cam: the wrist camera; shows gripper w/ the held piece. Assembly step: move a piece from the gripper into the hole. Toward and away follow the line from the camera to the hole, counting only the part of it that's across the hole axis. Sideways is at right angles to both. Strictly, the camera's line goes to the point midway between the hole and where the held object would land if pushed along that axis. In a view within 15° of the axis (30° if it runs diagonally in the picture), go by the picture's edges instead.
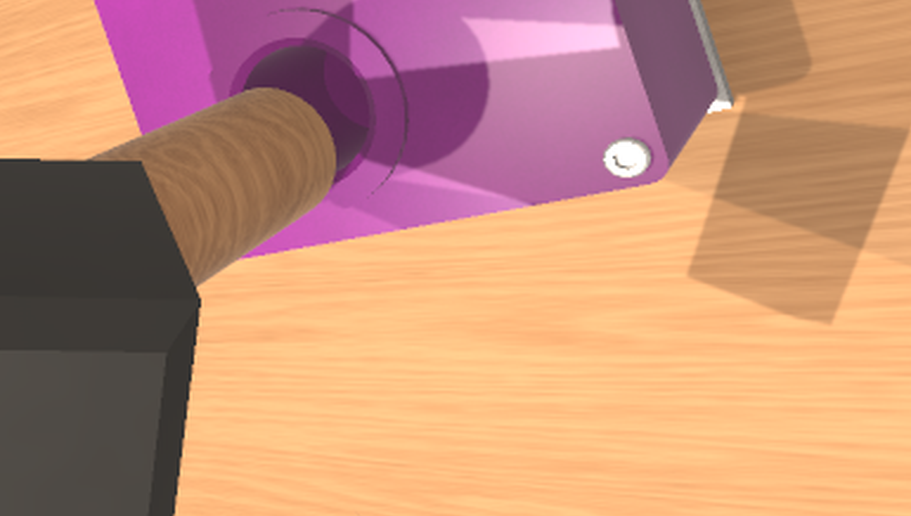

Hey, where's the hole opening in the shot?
[298, 114]
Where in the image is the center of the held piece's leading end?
[269, 154]
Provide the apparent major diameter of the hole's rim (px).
136
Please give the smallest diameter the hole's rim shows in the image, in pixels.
125
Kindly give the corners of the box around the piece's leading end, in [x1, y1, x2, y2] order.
[208, 88, 335, 219]
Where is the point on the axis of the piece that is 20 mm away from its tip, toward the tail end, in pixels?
[222, 180]
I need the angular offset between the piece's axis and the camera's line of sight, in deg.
30
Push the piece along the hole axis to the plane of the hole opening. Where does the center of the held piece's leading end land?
[287, 144]
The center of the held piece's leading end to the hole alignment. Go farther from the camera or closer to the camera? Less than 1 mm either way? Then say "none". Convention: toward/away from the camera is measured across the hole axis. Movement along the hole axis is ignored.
closer
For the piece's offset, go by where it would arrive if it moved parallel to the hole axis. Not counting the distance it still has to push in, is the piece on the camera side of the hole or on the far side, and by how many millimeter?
On the far side, 5.5 mm.
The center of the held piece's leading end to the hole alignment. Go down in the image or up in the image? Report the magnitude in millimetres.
4.6 mm up
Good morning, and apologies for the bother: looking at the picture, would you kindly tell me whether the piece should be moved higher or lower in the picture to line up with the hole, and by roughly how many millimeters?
Higher, by 4.6 mm
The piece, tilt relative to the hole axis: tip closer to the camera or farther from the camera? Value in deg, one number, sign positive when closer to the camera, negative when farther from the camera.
0
